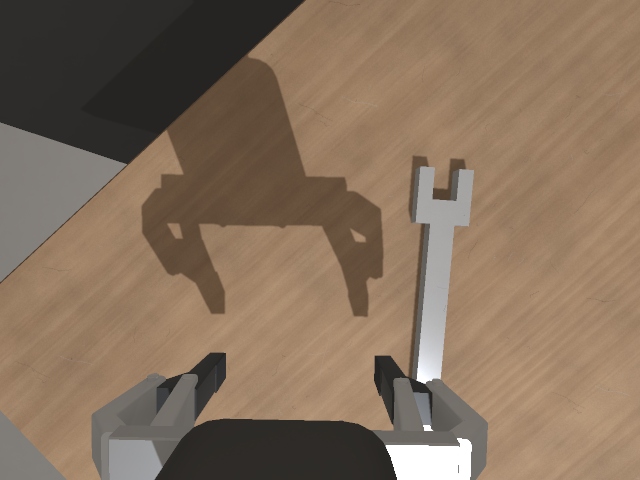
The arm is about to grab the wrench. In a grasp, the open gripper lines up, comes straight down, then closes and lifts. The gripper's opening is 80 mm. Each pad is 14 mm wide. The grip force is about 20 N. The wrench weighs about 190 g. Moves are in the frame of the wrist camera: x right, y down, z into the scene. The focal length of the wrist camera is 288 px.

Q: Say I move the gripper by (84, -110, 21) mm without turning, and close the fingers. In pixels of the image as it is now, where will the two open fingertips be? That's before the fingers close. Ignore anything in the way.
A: (373, 171) and (504, 173)

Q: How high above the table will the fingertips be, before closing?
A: 4 mm

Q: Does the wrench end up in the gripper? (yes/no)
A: yes

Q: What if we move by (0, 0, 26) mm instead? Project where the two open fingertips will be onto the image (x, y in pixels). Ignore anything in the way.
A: (239, 347) and (366, 349)

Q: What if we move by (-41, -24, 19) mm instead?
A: (168, 312) and (300, 315)

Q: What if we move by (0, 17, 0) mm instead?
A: (226, 397) and (374, 400)

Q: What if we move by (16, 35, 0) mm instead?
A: (256, 431) and (404, 433)

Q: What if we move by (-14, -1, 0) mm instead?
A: (199, 362) and (347, 365)
